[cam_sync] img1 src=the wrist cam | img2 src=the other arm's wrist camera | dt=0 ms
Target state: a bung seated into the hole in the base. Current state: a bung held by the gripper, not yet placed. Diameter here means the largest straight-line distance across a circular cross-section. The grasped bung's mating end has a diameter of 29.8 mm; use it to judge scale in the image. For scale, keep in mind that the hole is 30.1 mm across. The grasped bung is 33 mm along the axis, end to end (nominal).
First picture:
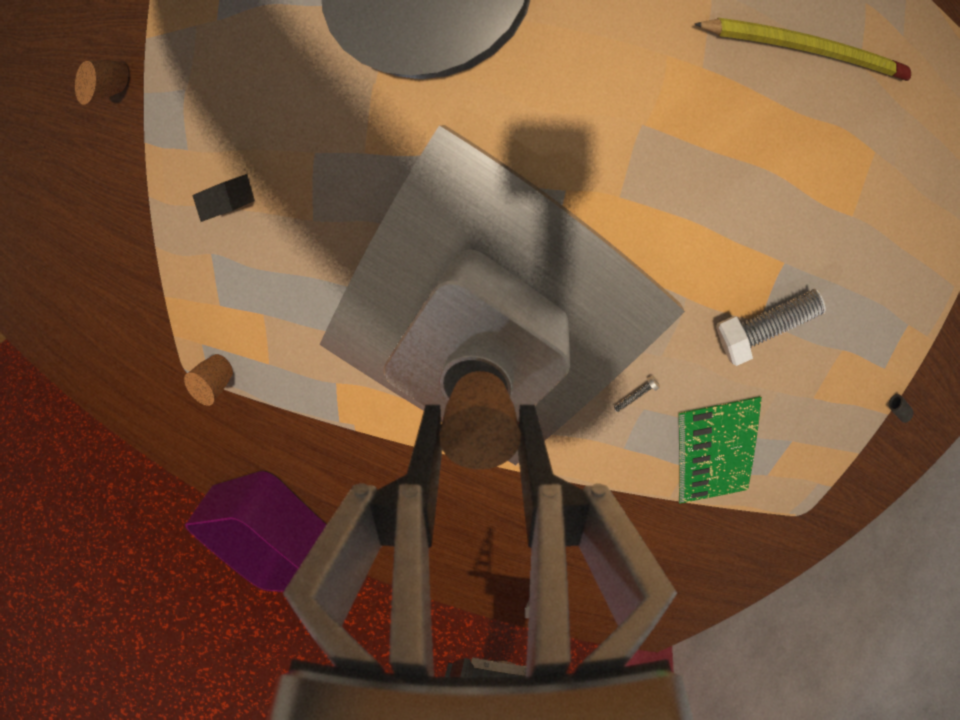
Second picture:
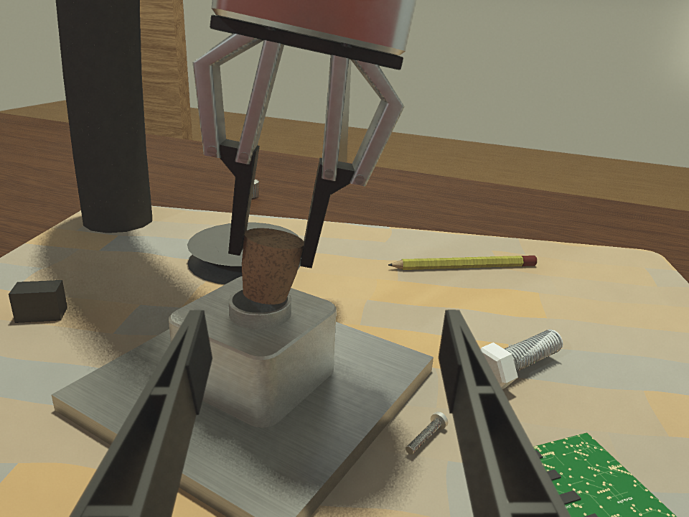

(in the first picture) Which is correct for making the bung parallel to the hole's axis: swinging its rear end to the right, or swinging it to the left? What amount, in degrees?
left, 8°
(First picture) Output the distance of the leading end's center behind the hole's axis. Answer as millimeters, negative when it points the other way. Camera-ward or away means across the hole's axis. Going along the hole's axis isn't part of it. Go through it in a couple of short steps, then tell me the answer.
The first picture: leading end at [480, 394], hole at [475, 387]
The second picture: leading end at [264, 294], hole at [260, 299]
Let g be the gap along the axis, d the offset away from the first picture's camera, and s the offset to the right in the first picture
s ≈ 2.9 mm
In the first picture it looks 2.3 mm out along the axis: 0.62 g + 0.78 d - 0.01 s = 2.3
In the second picture it looks 2.2 mm out along the axis: 0.88 g - 0.45 d - 0.16 s = 2.2
Solving: g = 3.2 mm, d = 0.4 mm
So: +0.4
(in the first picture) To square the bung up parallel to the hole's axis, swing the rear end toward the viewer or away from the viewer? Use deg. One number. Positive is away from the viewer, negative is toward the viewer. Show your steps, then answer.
If it were straight, the bung would be seen about 39° from end-on
It's seen about 33° from end-on
Its rear end leans 39 - 33 = 6° toward the viewer, so its leading end points away from the viewer
So: +6
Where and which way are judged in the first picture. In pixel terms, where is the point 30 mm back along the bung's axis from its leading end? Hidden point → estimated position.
[480, 435]
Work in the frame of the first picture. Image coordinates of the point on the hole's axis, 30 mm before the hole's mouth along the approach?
[462, 432]
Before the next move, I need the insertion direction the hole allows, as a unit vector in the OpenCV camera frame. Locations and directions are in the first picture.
[0.16, -0.55, 0.82]
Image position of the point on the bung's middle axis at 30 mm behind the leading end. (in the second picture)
[273, 242]
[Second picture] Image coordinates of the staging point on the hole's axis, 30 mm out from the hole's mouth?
[259, 248]
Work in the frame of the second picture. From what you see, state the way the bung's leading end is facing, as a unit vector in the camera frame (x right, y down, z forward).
[-0.20, 0.93, 0.32]
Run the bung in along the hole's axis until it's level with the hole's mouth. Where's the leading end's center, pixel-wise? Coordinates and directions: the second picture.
[265, 299]
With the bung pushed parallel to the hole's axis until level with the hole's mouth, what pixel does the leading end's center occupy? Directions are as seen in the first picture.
[481, 389]
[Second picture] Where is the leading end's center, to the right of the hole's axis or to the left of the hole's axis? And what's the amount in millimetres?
right, 2.6 mm
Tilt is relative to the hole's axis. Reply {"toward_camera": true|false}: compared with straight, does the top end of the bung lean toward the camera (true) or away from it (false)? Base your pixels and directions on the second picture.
{"toward_camera": false}
